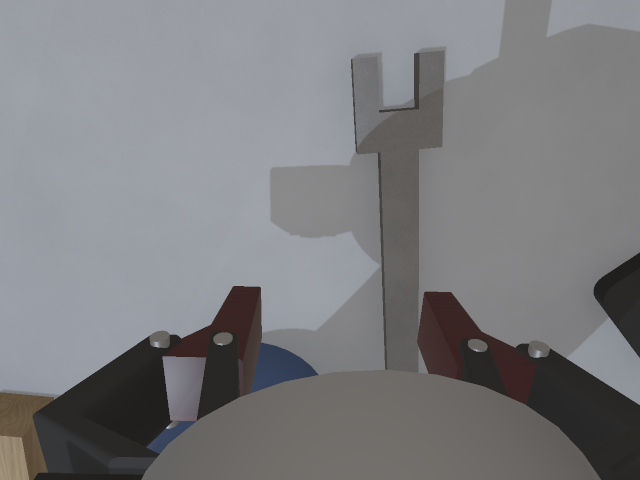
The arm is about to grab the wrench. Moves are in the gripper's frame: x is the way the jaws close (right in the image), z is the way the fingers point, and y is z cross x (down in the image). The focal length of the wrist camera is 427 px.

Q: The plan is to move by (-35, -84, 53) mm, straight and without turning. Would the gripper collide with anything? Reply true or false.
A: false

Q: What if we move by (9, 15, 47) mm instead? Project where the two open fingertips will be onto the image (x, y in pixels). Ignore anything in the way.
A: (296, 286) and (413, 290)

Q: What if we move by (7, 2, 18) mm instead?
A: (288, 291) and (429, 295)

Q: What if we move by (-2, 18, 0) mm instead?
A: (256, 360) and (408, 363)

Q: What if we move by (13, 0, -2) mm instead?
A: (303, 317) and (463, 322)
